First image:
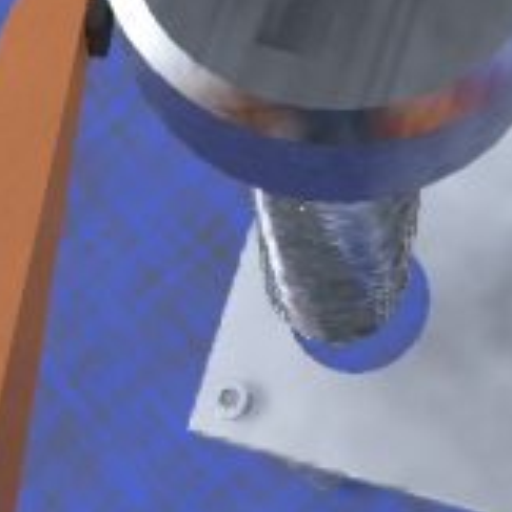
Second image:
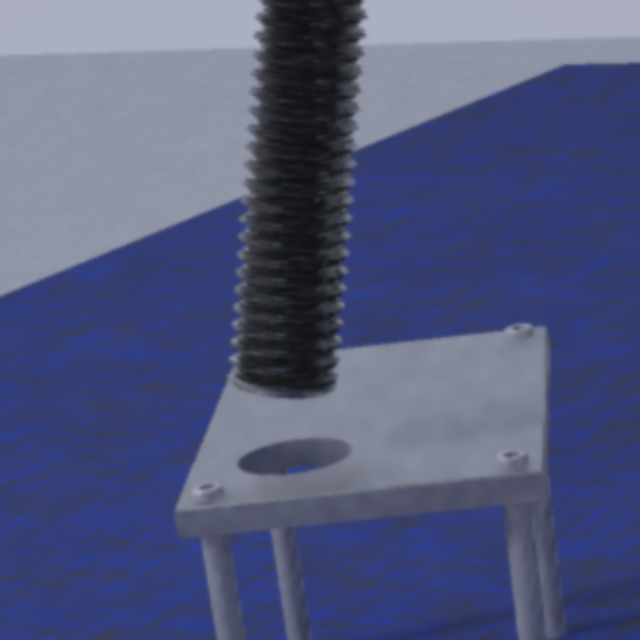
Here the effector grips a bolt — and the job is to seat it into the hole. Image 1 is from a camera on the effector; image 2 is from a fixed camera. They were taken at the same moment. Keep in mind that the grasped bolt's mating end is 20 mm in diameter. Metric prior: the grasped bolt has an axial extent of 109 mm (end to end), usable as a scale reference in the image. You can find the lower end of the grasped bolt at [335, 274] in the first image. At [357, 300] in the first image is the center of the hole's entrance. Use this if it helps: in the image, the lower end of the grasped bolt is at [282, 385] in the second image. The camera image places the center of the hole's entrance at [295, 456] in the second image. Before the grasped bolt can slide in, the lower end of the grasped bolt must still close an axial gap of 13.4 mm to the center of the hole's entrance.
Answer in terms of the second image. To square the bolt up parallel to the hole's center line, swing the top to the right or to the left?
left

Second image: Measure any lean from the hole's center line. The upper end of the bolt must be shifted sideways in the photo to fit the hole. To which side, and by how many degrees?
Left, 12°

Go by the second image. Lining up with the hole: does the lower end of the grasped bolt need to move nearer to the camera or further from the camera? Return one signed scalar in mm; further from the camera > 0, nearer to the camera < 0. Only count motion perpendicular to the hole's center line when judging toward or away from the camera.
0.0

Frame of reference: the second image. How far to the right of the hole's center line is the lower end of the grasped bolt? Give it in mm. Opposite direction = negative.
-0.3
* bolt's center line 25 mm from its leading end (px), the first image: [336, 220]
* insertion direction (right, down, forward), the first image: [0.24, 0.46, 0.86]
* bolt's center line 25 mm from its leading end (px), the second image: [293, 248]
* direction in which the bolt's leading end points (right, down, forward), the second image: [-0.07, 0.95, 0.31]
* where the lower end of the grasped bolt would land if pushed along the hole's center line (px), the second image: [293, 456]
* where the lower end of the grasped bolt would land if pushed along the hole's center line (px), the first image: [355, 299]
